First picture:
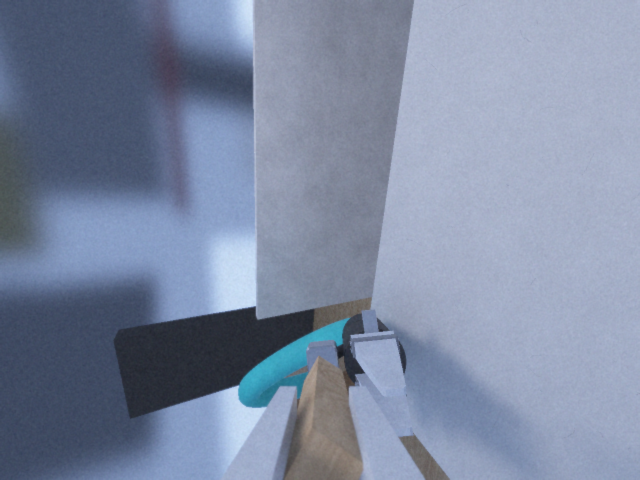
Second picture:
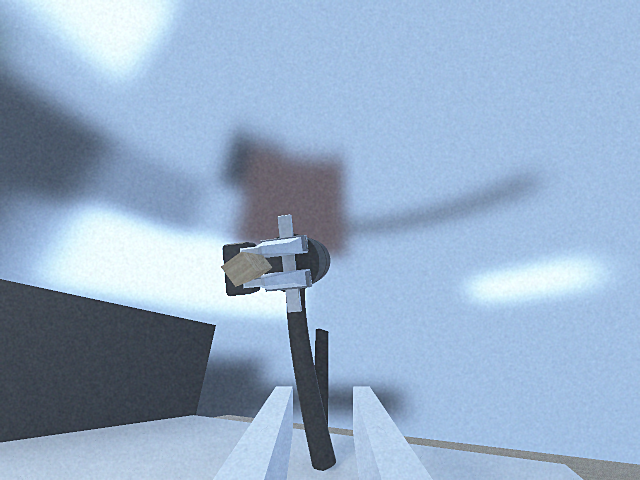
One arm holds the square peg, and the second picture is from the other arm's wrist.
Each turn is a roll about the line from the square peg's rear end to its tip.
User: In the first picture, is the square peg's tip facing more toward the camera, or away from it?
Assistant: Away
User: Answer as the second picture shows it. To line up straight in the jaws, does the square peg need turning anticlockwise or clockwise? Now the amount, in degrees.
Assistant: Clockwise, 31°
